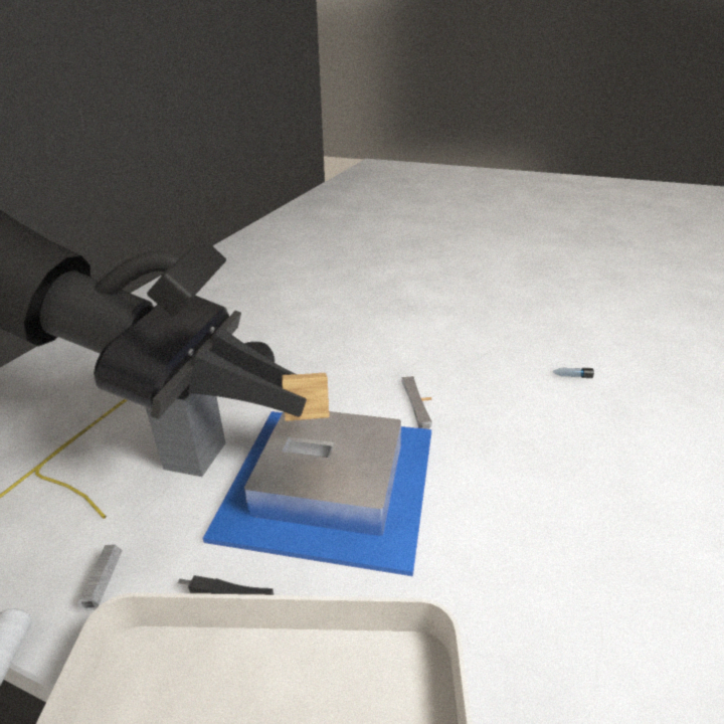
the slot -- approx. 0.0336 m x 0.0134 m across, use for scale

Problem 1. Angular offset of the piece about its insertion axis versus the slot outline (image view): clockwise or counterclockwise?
counterclockwise
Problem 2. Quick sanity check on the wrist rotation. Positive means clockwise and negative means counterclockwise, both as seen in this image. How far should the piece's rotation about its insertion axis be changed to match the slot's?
21°
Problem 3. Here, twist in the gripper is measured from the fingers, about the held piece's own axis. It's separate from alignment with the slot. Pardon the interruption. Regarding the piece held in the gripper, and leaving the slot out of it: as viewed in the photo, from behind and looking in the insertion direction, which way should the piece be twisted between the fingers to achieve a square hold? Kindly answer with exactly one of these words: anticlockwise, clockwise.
clockwise
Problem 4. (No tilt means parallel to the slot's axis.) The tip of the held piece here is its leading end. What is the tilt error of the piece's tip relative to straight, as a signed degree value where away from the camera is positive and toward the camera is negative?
-16°
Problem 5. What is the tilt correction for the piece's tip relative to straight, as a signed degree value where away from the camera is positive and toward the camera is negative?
+16°
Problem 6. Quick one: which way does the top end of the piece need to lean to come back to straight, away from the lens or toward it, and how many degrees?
Toward the lens, 16°
